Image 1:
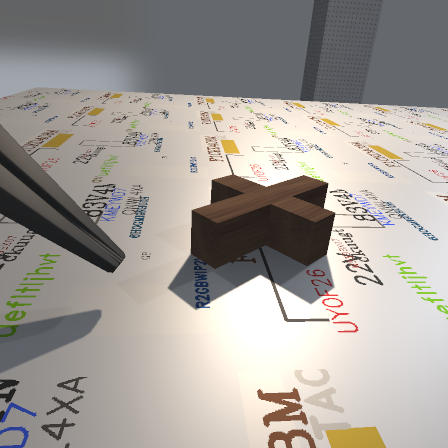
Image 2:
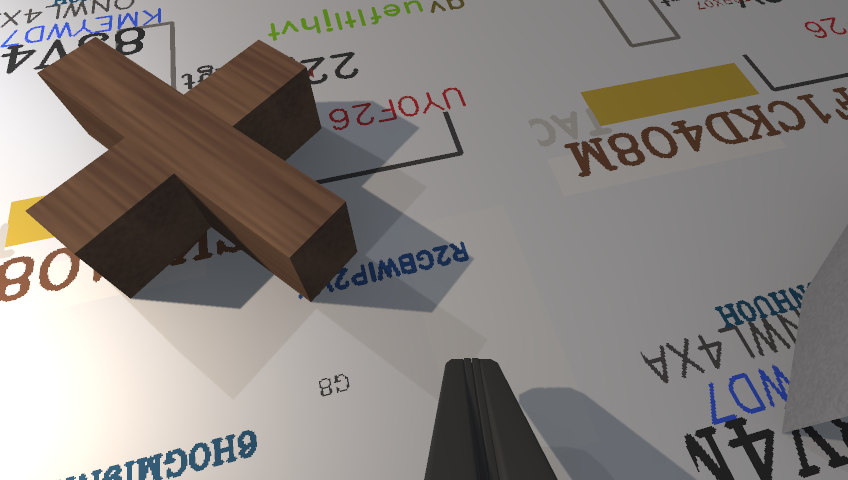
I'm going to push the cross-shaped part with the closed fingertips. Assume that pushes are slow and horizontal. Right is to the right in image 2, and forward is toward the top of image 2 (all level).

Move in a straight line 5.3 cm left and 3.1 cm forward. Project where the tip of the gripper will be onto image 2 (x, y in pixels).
(231, 230)

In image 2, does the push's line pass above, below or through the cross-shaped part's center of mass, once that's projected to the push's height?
Below it

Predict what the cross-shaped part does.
It slides, and turns clockwise by about 10° (seen from above).

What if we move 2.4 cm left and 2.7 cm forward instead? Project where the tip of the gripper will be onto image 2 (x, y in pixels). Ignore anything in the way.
(356, 246)

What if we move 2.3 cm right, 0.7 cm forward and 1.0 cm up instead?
(593, 311)

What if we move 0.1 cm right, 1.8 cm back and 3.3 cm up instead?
(508, 436)

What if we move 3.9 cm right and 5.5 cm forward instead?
(615, 149)
